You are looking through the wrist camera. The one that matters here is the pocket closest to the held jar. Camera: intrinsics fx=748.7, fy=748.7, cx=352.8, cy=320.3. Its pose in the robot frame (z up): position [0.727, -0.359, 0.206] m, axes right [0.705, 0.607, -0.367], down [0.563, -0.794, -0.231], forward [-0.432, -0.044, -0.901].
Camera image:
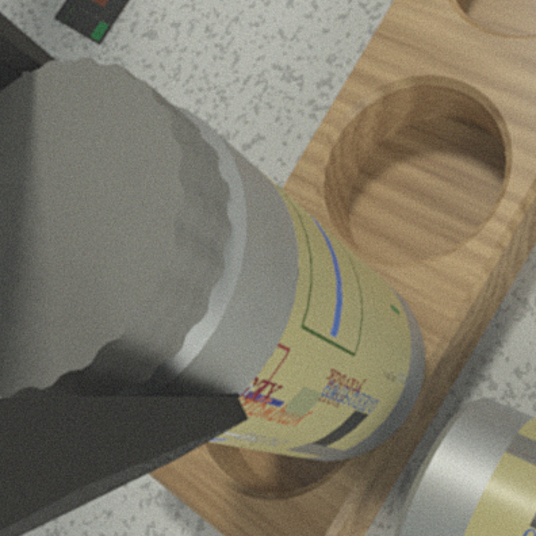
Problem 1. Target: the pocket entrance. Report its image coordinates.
[275, 393]
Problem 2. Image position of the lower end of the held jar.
[334, 364]
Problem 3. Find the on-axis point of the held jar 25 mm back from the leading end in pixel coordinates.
[295, 345]
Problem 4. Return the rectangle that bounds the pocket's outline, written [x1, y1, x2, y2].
[193, 301, 365, 492]
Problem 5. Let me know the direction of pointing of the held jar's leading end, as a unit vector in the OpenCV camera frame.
[0.36, 0.24, 0.90]
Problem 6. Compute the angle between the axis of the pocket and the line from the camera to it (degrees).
29
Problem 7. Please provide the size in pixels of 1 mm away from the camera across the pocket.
3.2
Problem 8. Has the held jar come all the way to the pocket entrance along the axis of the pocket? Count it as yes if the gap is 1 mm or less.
Yes
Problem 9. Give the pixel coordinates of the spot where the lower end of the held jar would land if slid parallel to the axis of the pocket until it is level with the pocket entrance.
[335, 364]
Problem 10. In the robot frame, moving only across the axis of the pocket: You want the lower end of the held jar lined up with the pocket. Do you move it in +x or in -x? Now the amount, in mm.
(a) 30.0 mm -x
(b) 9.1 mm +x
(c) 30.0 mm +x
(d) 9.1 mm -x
d
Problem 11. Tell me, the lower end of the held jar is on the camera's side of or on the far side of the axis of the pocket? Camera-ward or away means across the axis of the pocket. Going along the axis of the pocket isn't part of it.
Camera's side
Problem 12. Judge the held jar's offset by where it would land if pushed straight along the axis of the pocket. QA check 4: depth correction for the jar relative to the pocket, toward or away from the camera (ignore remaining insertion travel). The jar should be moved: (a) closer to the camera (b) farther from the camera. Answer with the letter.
b
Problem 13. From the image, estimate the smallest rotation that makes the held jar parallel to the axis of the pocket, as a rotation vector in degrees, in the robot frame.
[1, 0, 0]
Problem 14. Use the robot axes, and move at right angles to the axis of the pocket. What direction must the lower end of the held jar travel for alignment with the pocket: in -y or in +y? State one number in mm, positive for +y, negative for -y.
-16.8
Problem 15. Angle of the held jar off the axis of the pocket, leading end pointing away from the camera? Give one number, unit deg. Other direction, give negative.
0
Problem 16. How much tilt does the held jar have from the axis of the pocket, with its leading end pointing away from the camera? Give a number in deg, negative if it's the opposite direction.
0
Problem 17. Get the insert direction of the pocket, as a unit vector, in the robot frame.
[0.00, 0.00, -1.00]
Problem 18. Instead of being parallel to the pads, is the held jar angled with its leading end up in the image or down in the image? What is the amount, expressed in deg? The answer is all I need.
12° down
